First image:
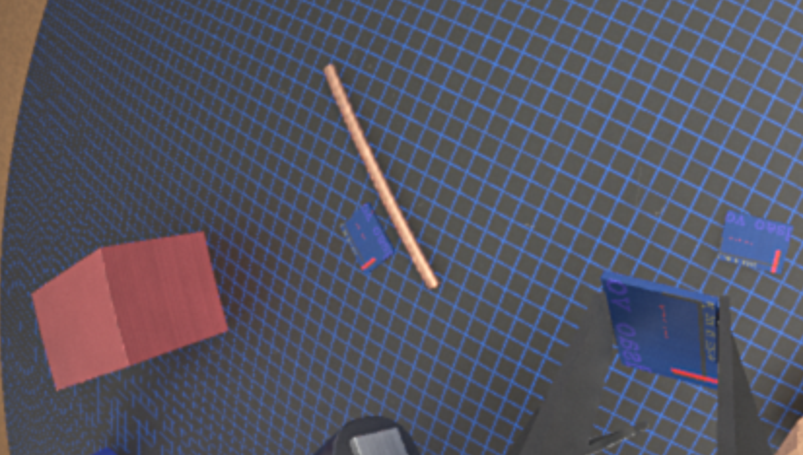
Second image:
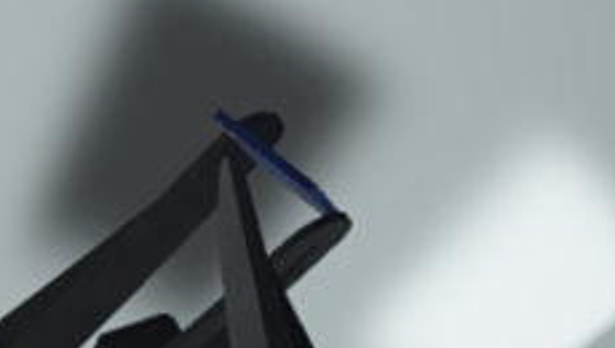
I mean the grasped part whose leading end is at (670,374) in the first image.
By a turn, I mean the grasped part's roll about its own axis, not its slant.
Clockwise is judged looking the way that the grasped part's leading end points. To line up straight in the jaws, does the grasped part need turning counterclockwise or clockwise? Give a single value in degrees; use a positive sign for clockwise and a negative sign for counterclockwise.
-16
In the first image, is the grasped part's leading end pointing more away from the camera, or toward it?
Away
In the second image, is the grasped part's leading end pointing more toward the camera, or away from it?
Toward
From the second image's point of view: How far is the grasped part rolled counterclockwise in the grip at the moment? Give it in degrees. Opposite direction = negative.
16
